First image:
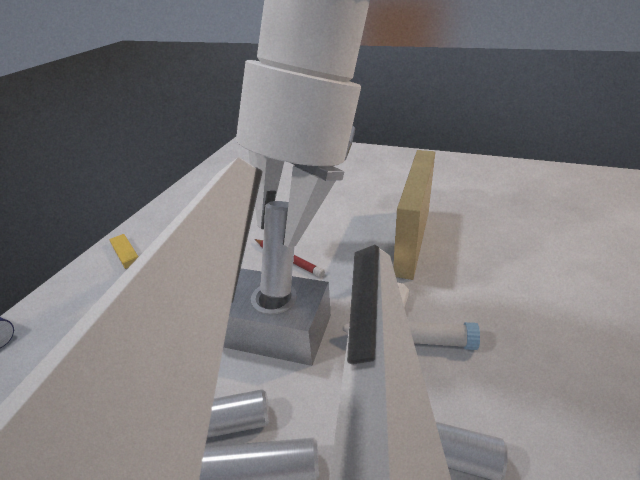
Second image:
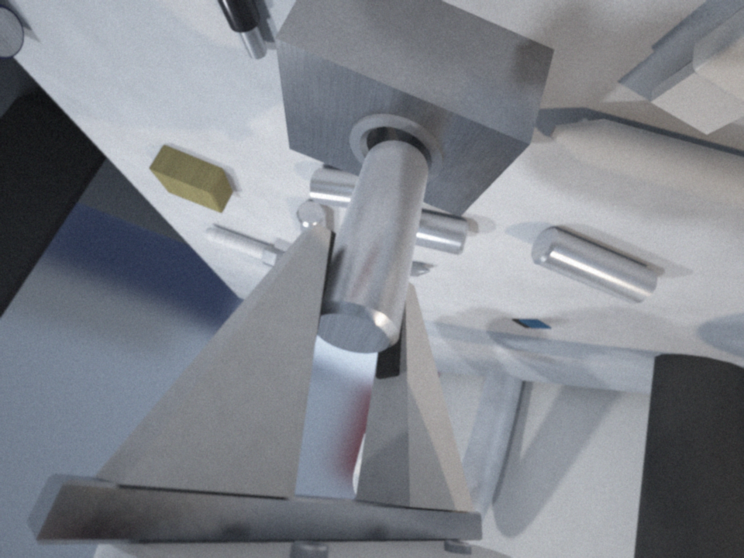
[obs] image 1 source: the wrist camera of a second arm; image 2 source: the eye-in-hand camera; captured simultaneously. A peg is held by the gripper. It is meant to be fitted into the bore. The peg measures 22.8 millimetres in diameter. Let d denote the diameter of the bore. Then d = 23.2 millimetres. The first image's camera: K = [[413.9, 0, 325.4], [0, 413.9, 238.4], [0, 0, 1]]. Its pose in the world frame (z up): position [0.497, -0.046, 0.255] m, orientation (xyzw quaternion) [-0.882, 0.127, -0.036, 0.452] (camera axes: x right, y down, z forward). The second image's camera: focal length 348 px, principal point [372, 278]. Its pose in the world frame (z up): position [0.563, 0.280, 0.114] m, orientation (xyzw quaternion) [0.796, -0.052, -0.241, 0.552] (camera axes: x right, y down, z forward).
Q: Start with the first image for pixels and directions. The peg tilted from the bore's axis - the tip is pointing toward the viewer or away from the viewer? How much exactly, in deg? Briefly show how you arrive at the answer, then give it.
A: If it were straight, the peg would be seen about 47° from end-on
It's seen about 65° from end-on
Its tail end leans 65 - 47 = 18° away from the viewer, so its tip points toward the viewer
Answer: 18° toward

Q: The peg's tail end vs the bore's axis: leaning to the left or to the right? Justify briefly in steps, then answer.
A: Tip at [275, 292]
50 mm back along its center line: [280, 229]
If it were straight, that would be at [266, 239]
The difference has a component of 15.4 px to the right
At about 1.44 px/mm, that's 15.4 / 1.44 = 10.7 mm
Its tail end leans asin(10.7 / 50) = 12° that way, so its tip points to the left
Answer: right
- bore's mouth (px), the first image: [273, 296]
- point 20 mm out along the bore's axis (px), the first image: [270, 276]
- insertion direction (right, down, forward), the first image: [0.05, 0.81, 0.59]
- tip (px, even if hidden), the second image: [396, 167]
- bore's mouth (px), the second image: [395, 155]
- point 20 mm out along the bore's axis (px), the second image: [377, 202]
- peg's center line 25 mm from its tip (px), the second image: [383, 214]
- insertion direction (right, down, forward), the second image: [0.33, -0.90, 0.27]
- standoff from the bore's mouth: 4.4 mm
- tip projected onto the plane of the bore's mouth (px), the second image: [400, 157]
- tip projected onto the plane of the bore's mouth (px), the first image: [276, 296]
